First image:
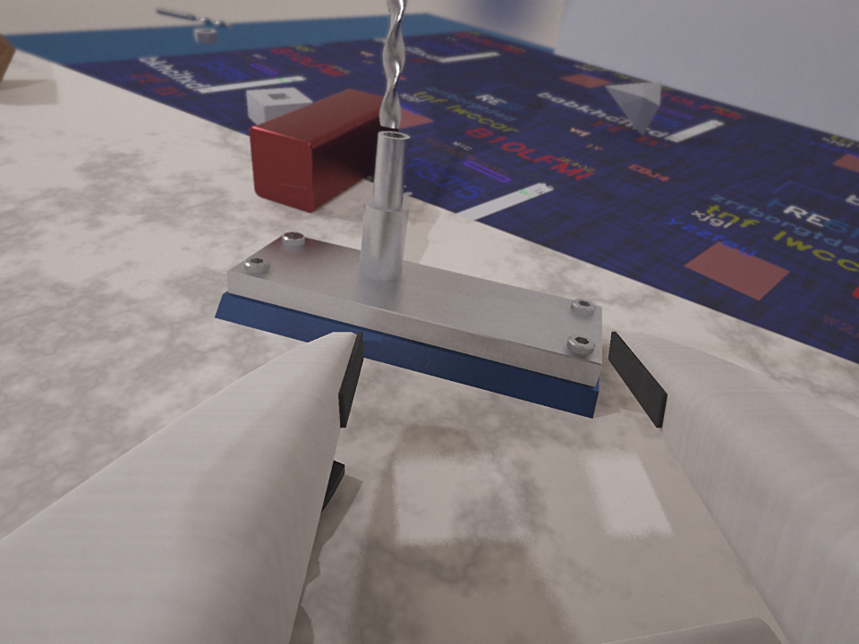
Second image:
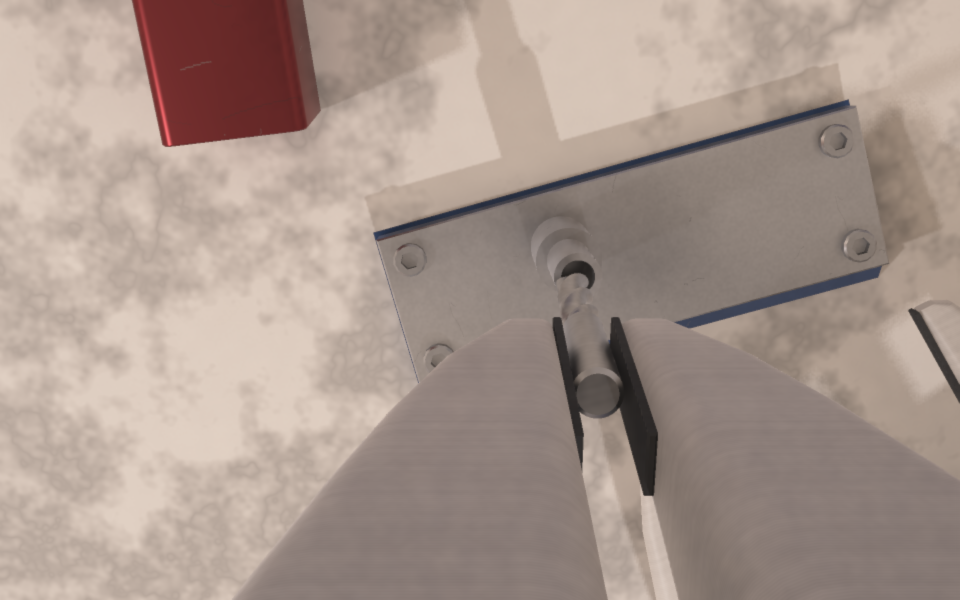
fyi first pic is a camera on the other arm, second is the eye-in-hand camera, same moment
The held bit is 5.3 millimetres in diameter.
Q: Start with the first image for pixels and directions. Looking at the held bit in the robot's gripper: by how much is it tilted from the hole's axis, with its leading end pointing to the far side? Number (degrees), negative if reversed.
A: -2
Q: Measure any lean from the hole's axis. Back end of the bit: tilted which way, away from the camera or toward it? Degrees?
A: Away from the camera, 2°
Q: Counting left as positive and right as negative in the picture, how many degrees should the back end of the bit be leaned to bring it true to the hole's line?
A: -2°
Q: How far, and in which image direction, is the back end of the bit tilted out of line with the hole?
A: 2° to the left
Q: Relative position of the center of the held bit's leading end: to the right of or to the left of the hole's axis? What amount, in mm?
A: 1 mm left
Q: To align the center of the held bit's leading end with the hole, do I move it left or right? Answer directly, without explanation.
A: right
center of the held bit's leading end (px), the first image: (389, 126)
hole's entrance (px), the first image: (394, 135)
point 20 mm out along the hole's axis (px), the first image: (403, 47)
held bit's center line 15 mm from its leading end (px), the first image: (393, 60)
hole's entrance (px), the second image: (578, 277)
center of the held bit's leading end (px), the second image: (571, 283)
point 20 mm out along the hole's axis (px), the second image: (590, 299)
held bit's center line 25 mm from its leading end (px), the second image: (578, 312)
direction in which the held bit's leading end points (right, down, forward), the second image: [0.05, -0.18, 0.98]
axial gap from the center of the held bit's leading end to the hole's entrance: 2 mm
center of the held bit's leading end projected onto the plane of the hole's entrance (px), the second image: (570, 281)
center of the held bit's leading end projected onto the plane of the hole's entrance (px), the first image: (388, 134)
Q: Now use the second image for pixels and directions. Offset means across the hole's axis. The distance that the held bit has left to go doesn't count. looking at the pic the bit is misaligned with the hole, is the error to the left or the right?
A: to the left
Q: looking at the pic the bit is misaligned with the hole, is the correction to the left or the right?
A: to the right
